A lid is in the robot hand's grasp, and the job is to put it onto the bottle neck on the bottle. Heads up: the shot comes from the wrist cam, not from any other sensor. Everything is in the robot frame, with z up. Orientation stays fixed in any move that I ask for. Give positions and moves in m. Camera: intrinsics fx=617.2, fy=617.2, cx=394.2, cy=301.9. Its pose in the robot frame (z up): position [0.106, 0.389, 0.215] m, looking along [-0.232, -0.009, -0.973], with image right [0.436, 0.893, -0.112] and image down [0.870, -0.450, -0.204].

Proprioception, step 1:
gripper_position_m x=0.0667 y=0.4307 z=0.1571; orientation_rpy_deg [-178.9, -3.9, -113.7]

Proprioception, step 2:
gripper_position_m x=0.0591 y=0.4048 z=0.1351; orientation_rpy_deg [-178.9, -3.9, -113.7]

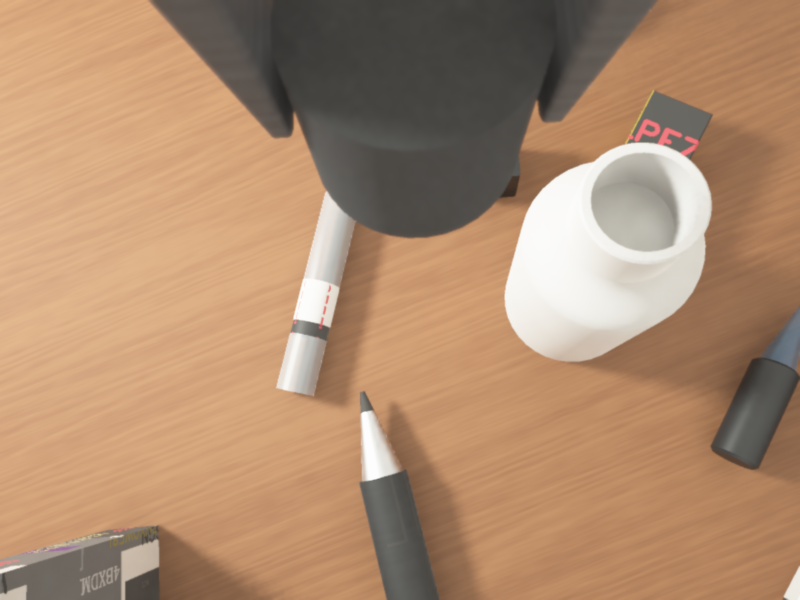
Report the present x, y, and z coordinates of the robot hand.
x=0.0591 y=0.4048 z=0.1351
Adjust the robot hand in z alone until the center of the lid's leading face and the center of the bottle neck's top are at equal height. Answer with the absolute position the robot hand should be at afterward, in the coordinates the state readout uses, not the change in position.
x=0.0591 y=0.4048 z=0.0996
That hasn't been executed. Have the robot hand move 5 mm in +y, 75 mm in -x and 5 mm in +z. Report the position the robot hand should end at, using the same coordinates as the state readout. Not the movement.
x=-0.0159 y=0.4098 z=0.1401
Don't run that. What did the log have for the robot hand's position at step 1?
x=0.0667 y=0.4307 z=0.1571
